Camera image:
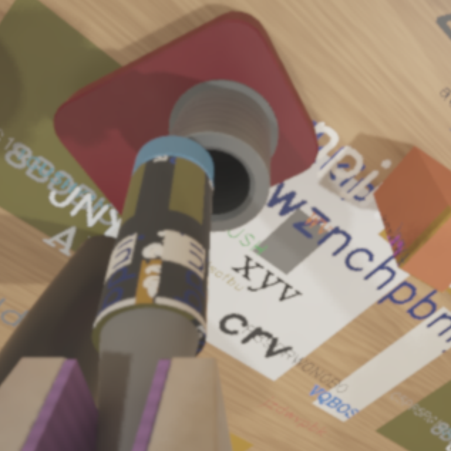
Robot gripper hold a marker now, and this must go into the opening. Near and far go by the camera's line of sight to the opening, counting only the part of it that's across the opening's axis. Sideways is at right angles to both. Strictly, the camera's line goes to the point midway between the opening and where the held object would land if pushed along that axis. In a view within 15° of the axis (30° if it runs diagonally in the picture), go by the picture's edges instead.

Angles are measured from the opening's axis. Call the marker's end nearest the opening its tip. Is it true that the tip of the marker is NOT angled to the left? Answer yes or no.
no
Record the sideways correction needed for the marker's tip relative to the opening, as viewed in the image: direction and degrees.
Right, 7°
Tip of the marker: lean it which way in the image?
Right
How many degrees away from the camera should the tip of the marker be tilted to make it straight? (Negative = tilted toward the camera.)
6°
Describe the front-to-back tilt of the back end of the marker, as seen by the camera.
Leaning away from the camera
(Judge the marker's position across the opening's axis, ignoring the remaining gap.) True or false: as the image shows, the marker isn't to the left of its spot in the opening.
False
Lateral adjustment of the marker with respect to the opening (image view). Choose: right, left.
Right
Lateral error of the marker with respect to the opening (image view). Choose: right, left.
Left
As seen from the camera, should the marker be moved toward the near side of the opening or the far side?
far
